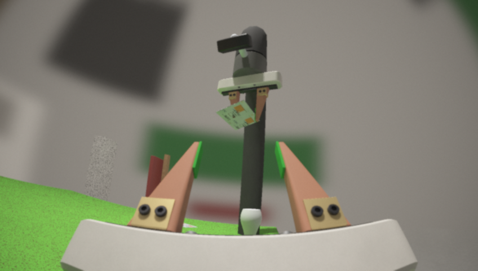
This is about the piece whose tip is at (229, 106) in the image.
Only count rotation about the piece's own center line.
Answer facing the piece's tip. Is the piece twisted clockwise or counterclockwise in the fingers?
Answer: counterclockwise

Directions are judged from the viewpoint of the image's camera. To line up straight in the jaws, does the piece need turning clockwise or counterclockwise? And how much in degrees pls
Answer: clockwise, 19°
